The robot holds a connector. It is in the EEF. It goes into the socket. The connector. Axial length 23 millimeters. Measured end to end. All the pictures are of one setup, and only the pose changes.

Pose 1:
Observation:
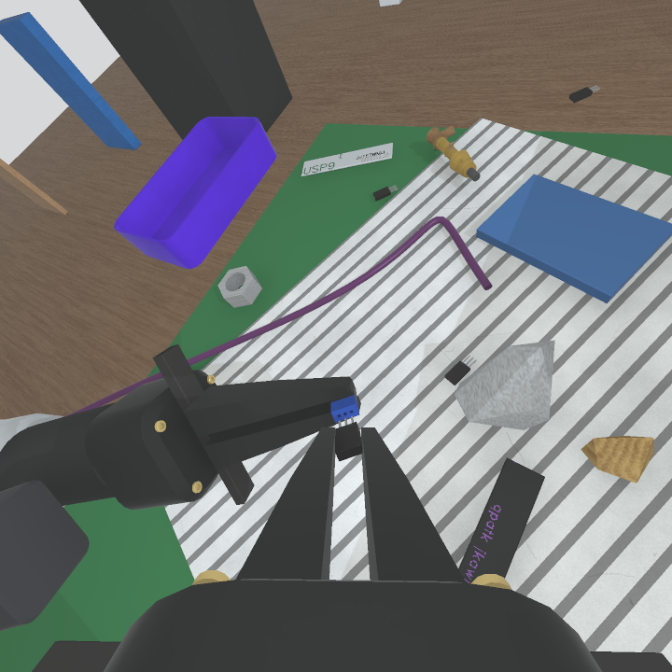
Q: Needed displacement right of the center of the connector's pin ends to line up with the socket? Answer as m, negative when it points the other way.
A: 0.000

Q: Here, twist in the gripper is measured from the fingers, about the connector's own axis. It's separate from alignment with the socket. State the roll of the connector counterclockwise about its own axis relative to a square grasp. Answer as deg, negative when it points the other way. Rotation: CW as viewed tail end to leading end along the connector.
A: +19.2

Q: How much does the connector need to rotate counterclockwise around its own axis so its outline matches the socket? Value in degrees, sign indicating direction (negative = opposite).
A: +0.3

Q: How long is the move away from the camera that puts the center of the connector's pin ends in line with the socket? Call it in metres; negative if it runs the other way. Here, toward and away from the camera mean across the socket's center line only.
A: 0.000
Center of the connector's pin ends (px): (345, 419)
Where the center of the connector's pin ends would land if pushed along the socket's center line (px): (345, 413)
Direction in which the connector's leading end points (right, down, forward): [-0.03, -0.26, 0.97]

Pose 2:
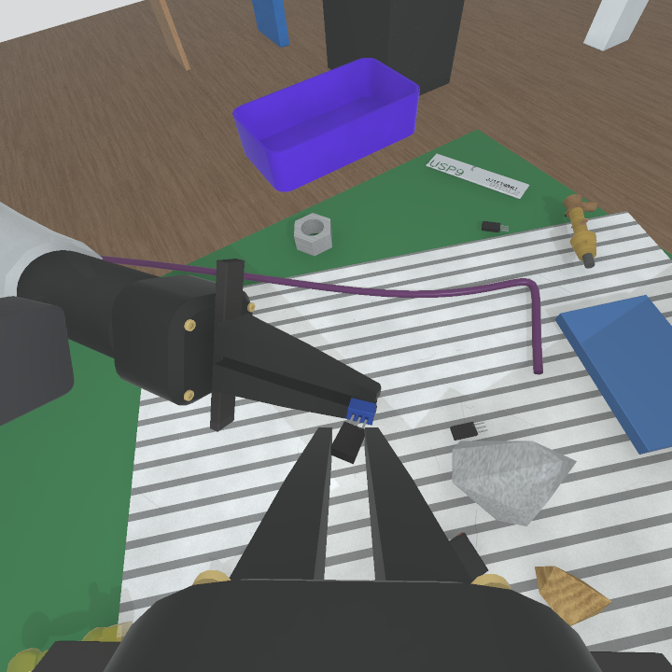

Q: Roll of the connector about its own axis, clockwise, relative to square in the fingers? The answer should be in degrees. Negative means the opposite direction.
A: +13.6

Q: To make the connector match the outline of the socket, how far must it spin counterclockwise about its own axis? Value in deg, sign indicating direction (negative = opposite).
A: +3.8

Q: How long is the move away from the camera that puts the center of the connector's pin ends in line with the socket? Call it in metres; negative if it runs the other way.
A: 0.000
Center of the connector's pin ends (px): (359, 418)
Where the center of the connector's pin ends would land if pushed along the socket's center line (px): (360, 417)
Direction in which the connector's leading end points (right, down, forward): [0.32, -0.33, 0.89]

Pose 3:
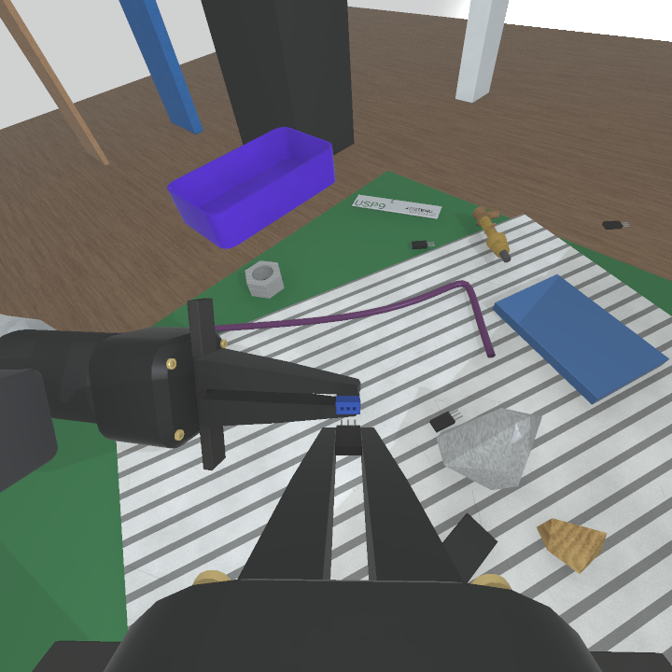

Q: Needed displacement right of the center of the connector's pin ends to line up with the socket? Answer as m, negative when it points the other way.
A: 0.000

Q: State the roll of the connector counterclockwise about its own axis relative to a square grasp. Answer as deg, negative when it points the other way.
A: 0.0

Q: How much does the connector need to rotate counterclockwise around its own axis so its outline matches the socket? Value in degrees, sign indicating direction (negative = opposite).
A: 0.0

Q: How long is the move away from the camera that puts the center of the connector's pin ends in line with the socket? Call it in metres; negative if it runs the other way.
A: 0.000
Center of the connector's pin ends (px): (348, 420)
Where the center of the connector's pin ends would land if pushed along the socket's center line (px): (348, 408)
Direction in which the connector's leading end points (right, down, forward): [0.03, -0.20, 0.98]
